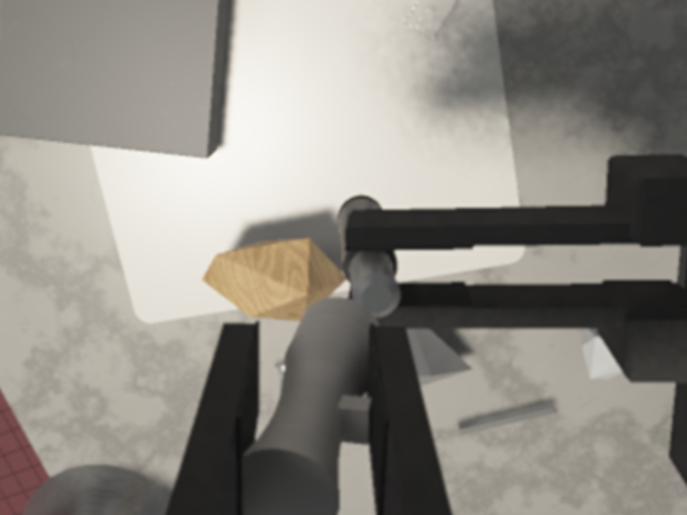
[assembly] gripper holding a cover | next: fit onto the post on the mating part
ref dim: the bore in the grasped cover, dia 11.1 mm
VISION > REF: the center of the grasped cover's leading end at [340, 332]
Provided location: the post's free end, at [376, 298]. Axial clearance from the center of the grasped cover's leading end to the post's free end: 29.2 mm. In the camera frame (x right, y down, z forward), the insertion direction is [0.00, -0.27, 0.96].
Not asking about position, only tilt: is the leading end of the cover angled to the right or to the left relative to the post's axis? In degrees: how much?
13° right
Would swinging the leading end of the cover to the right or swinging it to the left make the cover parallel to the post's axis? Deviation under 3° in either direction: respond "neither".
Left
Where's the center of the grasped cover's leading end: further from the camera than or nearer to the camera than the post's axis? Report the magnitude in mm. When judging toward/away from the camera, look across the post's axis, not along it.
6 mm nearer
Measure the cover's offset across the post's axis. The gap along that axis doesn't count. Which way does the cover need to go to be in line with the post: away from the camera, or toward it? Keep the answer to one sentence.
It needs to go away from the camera.
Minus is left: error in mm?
-8 mm
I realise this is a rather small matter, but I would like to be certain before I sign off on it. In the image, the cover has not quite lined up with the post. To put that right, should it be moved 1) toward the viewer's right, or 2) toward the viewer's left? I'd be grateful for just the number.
1
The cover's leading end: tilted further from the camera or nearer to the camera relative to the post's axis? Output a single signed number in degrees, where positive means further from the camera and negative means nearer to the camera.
-7
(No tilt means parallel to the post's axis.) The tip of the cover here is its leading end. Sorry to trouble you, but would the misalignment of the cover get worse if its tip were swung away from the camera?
No
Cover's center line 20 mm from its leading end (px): [316, 401]
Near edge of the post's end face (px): [375, 283]
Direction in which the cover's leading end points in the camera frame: [0.20, -0.40, 0.89]
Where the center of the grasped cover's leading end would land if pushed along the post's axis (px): [337, 277]
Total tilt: 14°
